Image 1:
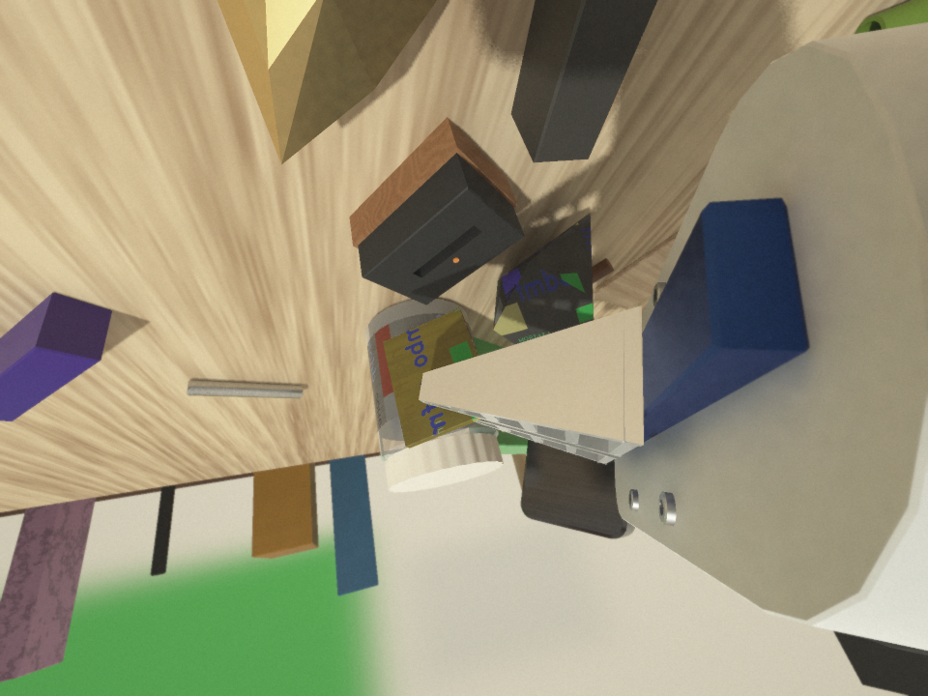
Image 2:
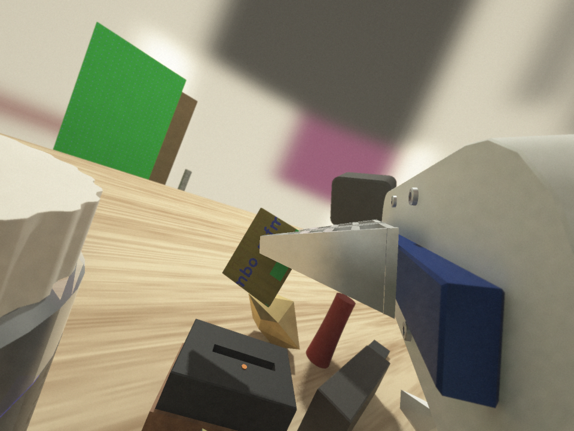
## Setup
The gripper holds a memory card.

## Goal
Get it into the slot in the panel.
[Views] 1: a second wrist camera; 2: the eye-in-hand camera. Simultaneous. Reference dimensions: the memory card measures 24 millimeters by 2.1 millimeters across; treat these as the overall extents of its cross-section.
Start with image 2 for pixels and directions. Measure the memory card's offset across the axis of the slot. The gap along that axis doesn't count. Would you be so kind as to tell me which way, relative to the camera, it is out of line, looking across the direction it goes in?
Away from the camera

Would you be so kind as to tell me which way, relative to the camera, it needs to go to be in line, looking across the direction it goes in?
Toward the camera

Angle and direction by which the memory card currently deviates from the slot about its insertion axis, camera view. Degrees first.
24° clockwise

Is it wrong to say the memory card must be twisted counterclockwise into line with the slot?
No

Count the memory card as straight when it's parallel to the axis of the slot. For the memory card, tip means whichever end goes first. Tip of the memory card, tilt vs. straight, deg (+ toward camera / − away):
4°

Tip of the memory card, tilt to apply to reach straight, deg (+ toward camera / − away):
-4°
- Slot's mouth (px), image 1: [445, 253]
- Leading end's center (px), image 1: [421, 326]
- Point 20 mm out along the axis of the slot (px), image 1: [459, 306]
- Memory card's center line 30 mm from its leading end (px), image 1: [450, 422]
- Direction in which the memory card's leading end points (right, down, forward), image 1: [-0.28, -0.80, 0.53]
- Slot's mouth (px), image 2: [244, 357]
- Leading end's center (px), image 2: [245, 289]
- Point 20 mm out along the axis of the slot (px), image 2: [264, 313]
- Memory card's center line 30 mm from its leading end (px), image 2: [282, 226]
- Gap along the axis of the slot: 23 mm
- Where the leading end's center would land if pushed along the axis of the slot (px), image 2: [223, 338]
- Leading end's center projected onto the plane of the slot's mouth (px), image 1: [409, 263]

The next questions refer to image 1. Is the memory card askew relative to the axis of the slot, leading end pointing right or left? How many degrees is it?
Left, 4 deg

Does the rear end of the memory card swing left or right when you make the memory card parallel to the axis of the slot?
Left
